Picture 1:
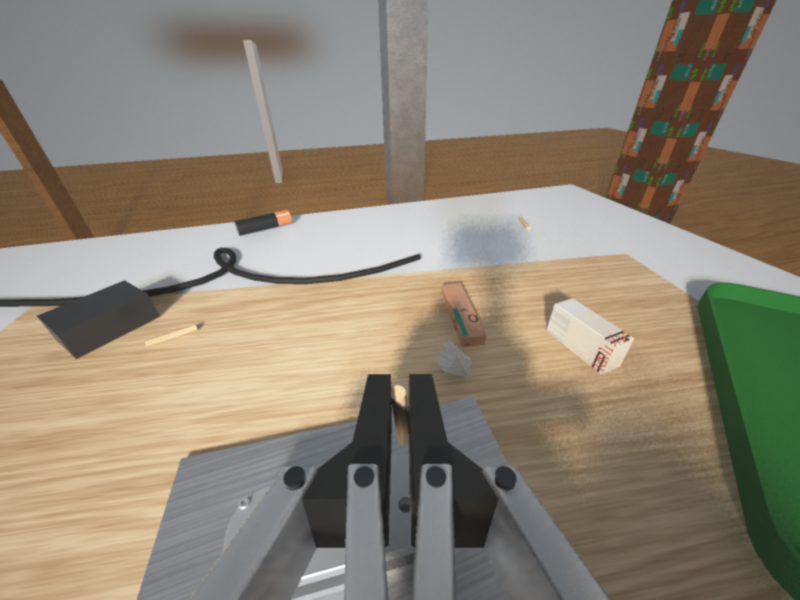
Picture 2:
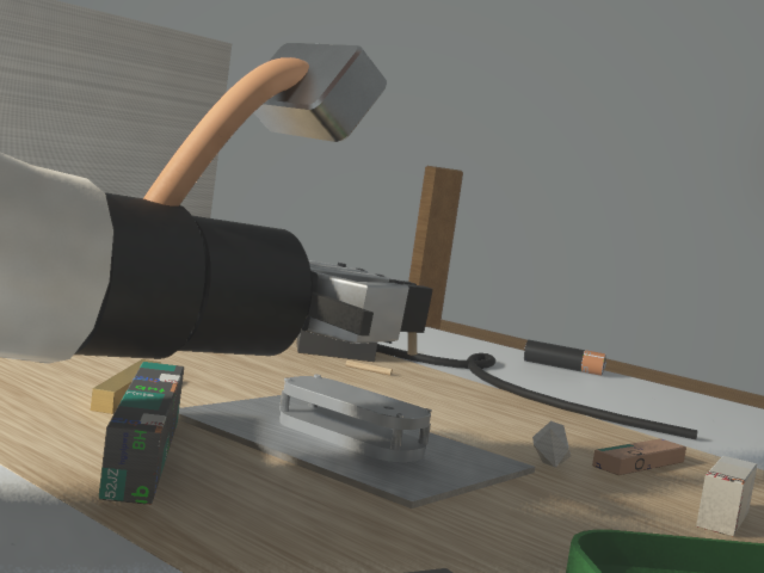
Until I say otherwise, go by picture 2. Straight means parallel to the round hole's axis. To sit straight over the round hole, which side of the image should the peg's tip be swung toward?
Left
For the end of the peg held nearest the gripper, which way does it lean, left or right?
left
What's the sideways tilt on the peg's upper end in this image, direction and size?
Left, 10°
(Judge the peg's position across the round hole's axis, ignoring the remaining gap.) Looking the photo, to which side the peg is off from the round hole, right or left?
Right
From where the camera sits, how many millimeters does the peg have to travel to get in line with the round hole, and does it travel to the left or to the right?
8.0 mm, to the left
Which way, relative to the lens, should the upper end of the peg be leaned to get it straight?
Away from the lens
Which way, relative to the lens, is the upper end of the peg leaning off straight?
Toward the lens
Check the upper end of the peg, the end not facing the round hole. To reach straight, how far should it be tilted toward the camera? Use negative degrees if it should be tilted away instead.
-5°
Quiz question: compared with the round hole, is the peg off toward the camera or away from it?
Away from it
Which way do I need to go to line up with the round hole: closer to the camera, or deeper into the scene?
Closer to the camera.
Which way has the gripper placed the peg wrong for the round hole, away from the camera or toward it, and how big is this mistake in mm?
Away from the camera, 7.3 mm.
